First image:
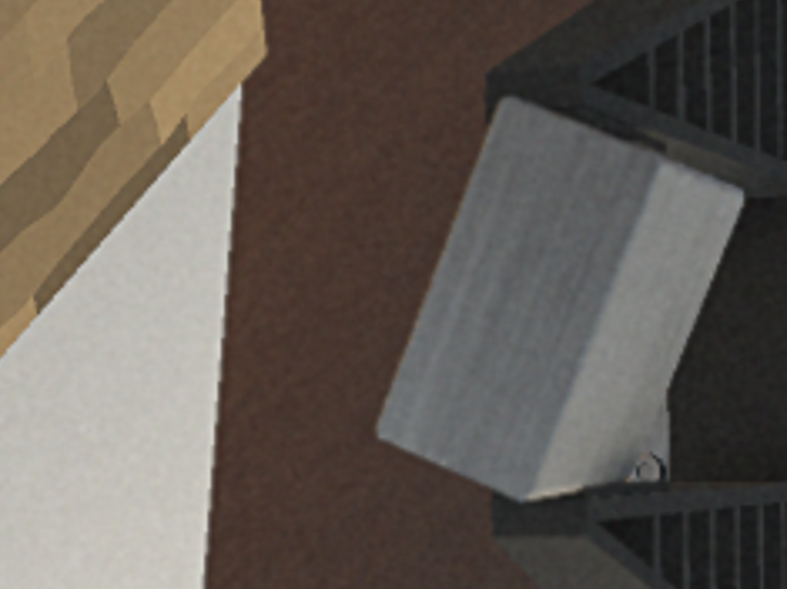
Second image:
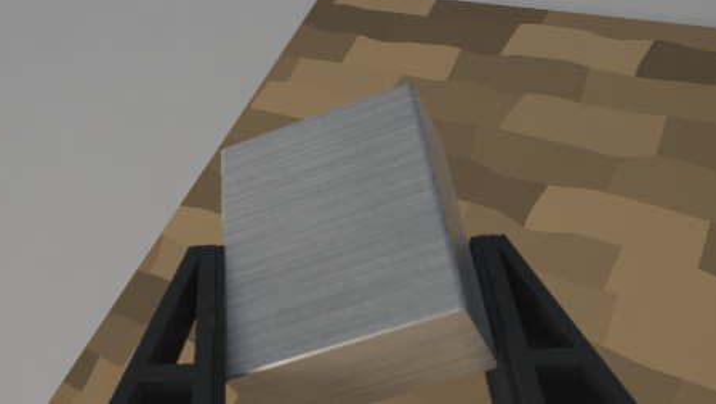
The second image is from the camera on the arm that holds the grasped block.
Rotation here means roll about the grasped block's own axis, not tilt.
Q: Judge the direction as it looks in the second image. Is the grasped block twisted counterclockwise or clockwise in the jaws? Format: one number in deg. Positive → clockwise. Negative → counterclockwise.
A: -23.7
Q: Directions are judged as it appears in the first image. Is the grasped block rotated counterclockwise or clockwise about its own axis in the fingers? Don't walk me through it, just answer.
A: clockwise
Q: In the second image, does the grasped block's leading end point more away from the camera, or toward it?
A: away
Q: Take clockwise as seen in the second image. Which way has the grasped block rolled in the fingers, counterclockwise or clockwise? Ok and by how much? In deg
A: 23.7° counterclockwise
